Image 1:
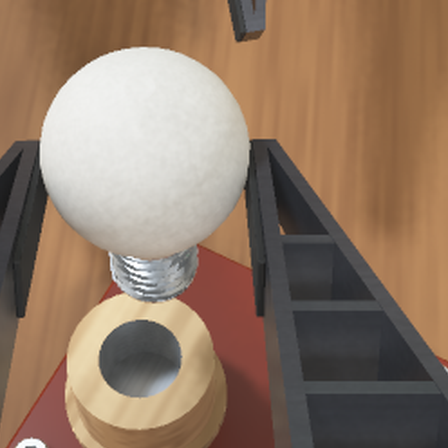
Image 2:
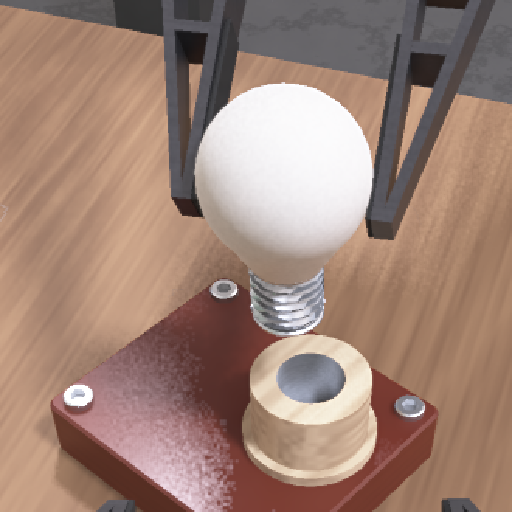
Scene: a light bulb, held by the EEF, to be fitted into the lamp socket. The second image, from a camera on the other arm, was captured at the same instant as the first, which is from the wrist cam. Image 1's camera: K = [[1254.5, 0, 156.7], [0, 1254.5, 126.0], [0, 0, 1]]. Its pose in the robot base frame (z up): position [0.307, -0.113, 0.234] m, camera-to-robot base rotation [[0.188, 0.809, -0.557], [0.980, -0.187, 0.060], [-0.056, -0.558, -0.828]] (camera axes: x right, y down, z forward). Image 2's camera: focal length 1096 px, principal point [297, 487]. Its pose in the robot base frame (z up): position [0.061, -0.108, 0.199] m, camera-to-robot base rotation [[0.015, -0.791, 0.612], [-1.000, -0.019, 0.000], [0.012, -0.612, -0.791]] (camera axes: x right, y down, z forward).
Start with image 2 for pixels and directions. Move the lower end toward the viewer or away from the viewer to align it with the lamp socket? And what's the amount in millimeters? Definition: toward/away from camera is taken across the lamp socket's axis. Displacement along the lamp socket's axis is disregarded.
Away, 4.7 mm
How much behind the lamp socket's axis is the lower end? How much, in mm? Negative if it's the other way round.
-4.7
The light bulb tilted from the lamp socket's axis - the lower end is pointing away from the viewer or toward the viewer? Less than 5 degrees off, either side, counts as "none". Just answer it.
none
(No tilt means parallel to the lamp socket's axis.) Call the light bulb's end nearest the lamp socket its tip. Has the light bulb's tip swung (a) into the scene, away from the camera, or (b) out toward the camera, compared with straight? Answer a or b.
a
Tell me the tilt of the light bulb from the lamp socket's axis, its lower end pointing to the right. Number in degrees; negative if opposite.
1
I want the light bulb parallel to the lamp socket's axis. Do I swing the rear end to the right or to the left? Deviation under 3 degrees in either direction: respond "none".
none
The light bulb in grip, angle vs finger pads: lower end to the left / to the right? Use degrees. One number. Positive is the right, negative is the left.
-1
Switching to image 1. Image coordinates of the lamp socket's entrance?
[140, 358]
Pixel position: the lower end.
[154, 267]
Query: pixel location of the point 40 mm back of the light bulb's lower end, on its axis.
[141, 114]
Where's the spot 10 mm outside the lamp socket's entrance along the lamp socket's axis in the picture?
[136, 333]
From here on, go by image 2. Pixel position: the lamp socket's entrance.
[311, 377]
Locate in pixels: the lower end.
[288, 311]
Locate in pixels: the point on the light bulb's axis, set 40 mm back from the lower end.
[282, 133]
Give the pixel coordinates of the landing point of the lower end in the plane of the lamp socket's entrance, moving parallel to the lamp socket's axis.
[287, 394]
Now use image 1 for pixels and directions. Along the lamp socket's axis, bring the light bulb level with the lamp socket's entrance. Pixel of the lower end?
[162, 328]
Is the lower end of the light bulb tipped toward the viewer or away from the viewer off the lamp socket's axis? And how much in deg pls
Toward, 3 degrees
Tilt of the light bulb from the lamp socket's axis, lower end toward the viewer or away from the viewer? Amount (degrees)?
Toward, 3 degrees
